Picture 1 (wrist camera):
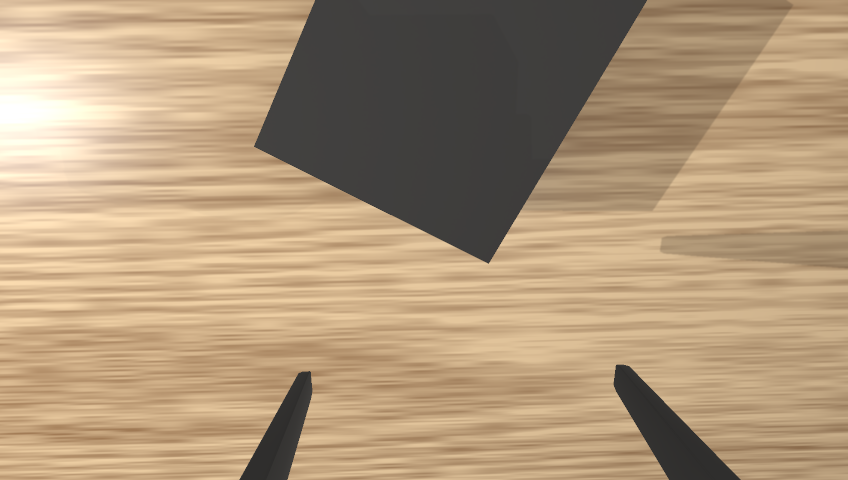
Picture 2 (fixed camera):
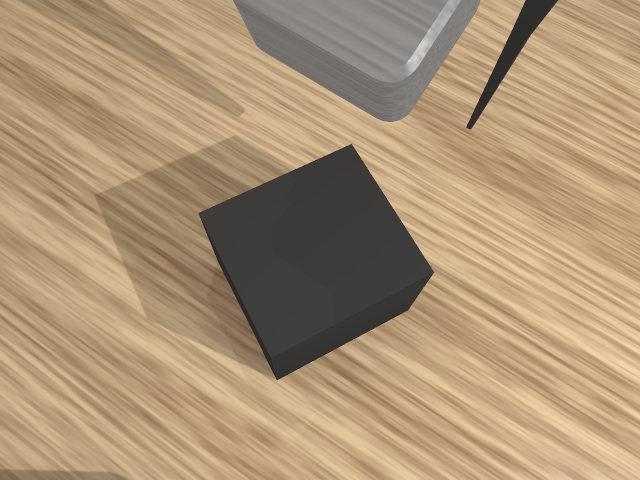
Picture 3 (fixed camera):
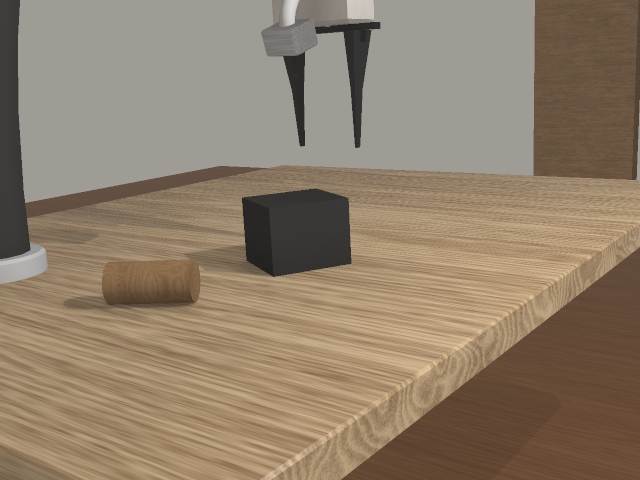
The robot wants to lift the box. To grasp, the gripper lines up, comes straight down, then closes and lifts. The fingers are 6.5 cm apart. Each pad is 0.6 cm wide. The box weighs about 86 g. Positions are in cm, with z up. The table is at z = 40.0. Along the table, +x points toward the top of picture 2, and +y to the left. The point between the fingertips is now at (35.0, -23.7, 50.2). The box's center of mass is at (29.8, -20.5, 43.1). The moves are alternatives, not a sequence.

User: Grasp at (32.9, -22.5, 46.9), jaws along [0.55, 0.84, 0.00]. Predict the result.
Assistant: The fingers miss it, and close on air.

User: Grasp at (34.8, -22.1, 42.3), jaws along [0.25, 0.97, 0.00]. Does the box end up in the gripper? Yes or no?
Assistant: No

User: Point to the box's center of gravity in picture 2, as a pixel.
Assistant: (313, 266)
